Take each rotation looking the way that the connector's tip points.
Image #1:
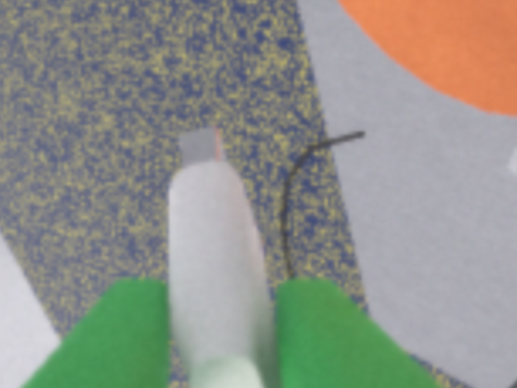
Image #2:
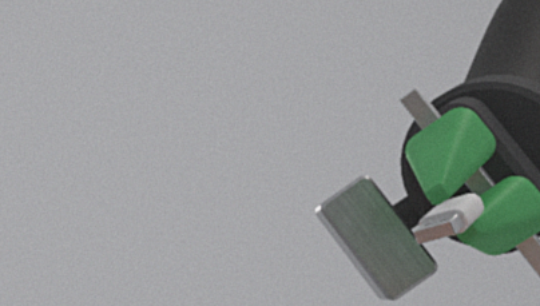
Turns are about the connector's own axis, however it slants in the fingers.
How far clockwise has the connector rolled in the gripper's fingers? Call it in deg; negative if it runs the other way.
-17
